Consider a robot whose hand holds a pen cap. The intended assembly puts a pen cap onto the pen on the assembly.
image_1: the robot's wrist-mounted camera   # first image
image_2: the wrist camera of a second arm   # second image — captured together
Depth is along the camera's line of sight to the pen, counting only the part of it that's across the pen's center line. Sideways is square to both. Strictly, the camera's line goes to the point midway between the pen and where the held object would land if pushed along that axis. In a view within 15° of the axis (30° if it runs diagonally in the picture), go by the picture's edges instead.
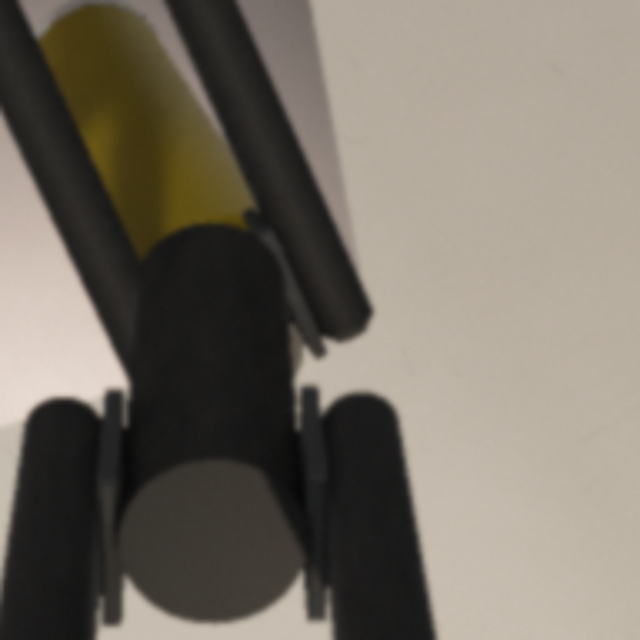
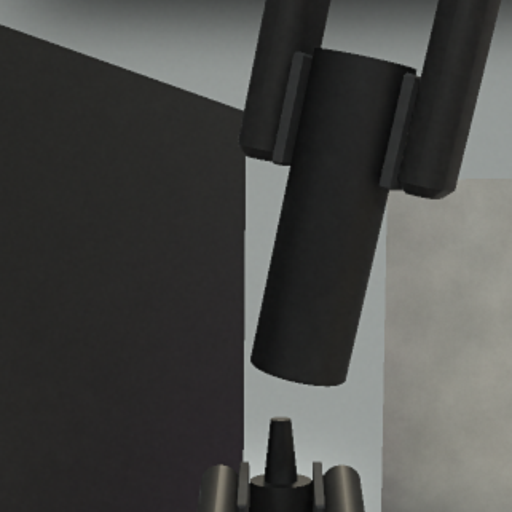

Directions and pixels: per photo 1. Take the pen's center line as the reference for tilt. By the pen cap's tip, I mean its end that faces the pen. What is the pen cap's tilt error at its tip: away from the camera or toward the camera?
The tip is off by 6.3° away from the camera.

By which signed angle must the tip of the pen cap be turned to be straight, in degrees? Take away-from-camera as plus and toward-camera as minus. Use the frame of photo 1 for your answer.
-6.3°

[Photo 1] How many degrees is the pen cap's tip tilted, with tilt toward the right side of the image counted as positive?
11.3°

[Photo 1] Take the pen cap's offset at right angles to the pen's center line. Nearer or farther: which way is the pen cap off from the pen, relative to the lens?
Nearer

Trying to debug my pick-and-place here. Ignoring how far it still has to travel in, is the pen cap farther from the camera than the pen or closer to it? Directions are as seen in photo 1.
Closer

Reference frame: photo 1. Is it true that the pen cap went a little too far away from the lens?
No

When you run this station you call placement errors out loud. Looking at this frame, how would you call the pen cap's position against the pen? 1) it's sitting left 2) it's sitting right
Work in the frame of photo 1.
1

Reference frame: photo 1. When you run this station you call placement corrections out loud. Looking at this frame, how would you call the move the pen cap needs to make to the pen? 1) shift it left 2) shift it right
2
